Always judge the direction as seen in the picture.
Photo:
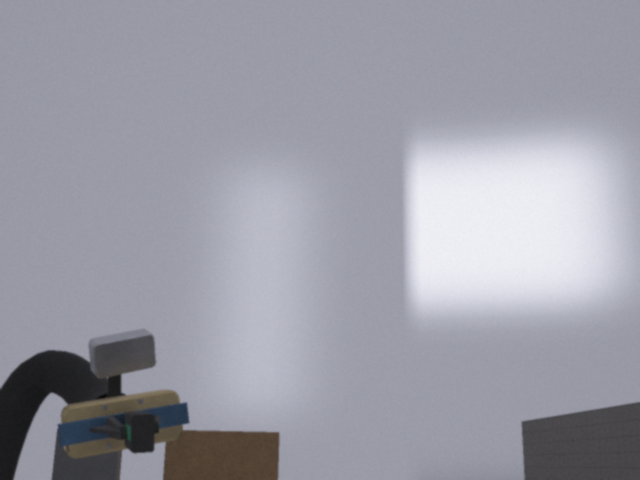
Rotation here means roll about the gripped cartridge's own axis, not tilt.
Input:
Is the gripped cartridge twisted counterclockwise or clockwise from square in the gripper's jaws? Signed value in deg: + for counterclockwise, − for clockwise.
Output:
-7
